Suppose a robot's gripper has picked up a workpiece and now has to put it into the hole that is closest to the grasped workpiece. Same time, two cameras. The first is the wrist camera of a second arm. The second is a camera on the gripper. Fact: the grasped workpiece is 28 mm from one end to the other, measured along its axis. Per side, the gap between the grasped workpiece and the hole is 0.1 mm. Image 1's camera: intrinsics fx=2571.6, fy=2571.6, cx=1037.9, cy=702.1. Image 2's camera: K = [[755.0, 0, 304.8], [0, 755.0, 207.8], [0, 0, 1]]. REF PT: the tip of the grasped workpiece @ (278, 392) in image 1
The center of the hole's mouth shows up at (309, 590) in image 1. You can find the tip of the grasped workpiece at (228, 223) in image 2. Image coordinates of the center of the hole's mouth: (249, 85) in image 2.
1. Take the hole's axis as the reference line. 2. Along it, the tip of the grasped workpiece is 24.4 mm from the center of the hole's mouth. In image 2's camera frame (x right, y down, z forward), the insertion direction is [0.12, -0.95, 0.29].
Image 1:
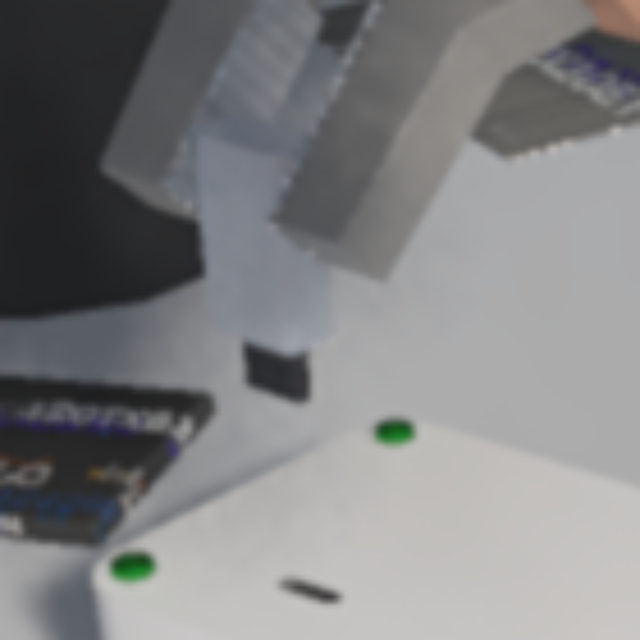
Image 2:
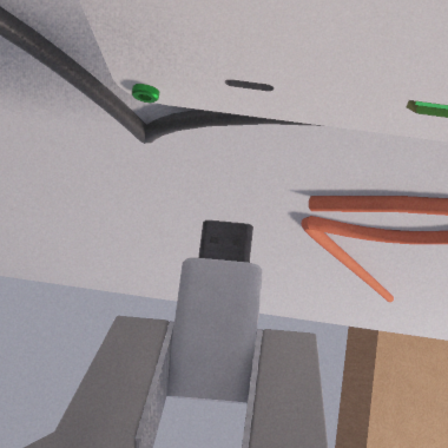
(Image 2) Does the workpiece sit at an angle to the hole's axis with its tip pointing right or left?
Left
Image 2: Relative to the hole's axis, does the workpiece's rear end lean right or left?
Right
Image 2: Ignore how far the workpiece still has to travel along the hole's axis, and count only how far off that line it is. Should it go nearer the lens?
Yes
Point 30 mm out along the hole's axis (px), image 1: (282, 338)
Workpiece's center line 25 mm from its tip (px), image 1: (259, 165)
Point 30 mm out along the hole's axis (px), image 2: (222, 254)
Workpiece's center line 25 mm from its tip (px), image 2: (210, 379)
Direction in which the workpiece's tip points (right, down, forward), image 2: [0.08, -0.95, 0.29]
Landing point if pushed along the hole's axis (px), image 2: (249, 88)
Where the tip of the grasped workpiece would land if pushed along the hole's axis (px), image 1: (301, 595)
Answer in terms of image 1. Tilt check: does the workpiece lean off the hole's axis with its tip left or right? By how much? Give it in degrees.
Left, 1 degree
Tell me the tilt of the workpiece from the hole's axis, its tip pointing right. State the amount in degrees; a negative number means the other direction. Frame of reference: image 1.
-1
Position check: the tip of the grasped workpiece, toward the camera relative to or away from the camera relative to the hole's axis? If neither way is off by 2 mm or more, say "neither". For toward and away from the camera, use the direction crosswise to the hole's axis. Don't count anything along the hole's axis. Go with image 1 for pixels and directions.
neither
